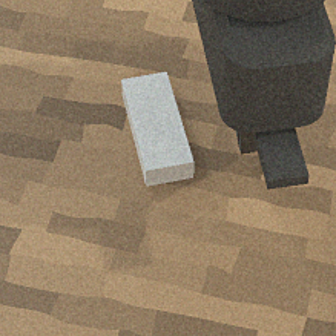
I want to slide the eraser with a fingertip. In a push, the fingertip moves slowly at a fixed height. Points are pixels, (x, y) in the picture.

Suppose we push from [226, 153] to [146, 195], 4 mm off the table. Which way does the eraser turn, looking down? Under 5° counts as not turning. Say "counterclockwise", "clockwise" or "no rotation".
clockwise
